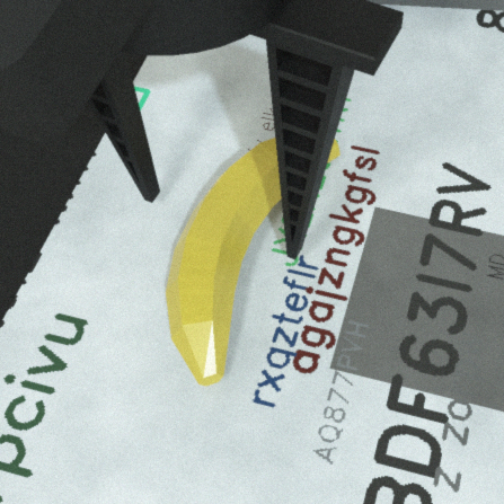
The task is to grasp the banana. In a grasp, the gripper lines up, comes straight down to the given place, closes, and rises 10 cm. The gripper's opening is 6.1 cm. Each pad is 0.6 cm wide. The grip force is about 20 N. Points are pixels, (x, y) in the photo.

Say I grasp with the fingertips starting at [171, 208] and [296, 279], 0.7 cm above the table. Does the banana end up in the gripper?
Yes.
